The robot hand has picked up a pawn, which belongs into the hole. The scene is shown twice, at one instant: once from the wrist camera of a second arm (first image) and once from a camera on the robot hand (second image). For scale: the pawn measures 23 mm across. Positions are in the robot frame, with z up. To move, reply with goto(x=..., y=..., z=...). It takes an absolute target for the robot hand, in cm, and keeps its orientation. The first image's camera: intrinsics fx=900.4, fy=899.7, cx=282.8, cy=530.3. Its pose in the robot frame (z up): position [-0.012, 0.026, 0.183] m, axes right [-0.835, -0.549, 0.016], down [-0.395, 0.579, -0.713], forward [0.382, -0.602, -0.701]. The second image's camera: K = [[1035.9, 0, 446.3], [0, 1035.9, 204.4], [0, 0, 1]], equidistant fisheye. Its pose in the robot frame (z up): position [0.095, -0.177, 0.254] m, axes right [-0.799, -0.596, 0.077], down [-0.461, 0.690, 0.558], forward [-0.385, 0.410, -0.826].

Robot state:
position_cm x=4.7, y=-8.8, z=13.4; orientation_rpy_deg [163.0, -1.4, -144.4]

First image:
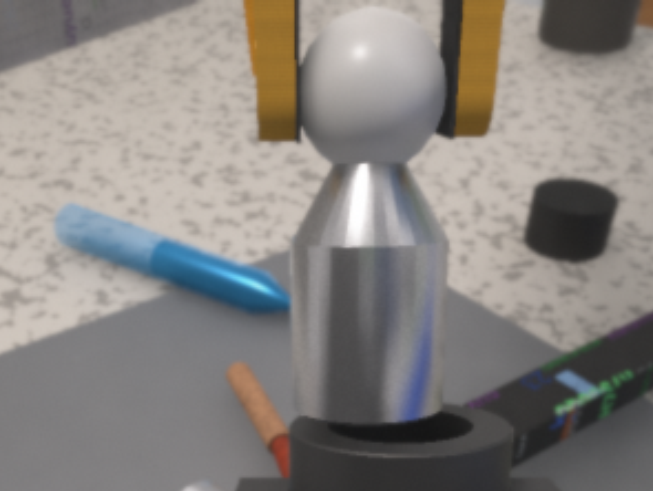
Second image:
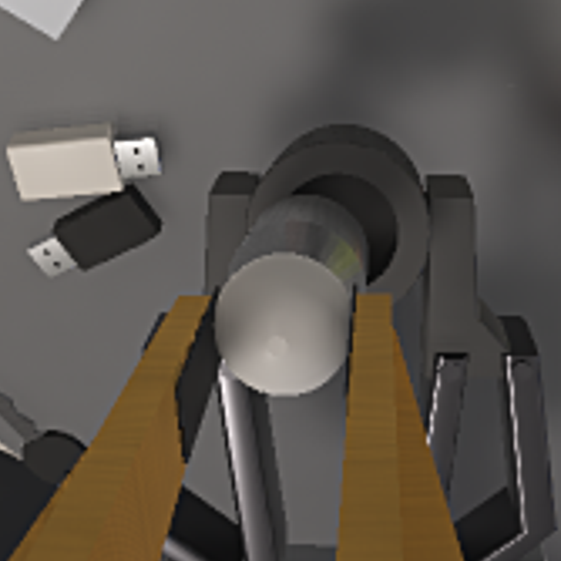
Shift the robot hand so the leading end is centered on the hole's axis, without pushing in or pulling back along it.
goto(x=4.4, y=-9.4, z=13.3)
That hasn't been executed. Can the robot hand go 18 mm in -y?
goto(x=4.7, y=-10.6, z=13.4)
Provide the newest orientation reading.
[163.0, -1.4, -144.4]
